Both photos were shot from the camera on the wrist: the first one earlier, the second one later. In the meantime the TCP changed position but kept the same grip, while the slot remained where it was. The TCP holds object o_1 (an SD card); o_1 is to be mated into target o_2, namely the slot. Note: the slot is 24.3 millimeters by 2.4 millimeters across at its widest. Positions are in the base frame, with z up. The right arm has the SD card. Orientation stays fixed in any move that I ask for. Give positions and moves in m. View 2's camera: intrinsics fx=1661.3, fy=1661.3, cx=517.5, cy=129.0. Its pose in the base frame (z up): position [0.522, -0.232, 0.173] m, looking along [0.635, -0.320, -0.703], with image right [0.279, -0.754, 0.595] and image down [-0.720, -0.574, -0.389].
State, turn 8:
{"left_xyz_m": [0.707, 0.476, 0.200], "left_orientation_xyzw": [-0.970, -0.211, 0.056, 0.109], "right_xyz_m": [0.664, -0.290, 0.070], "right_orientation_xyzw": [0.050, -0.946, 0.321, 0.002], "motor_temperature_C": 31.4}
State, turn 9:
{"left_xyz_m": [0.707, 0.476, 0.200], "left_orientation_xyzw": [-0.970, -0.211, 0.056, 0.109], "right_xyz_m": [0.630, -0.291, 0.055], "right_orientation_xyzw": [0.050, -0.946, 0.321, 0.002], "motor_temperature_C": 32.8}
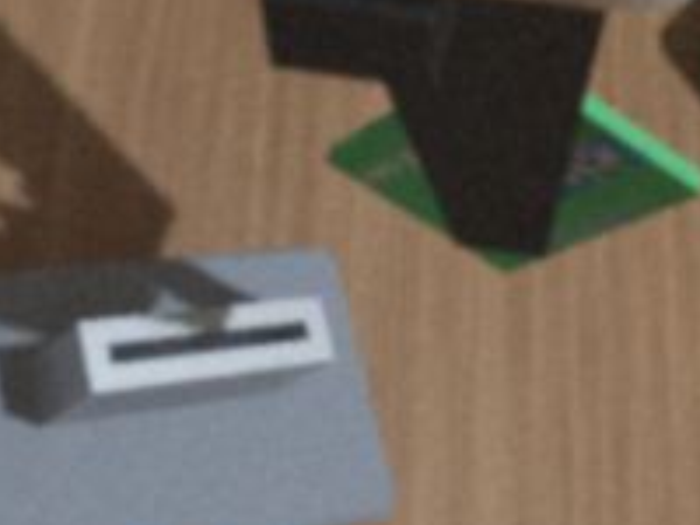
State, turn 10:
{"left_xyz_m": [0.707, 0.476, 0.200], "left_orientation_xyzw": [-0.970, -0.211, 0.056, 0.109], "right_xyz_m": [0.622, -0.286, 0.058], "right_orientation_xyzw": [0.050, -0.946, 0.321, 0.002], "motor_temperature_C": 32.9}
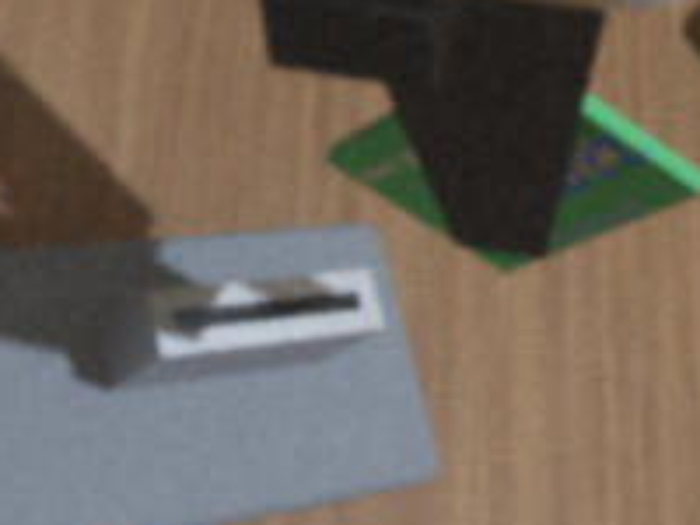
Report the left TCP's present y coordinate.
0.476
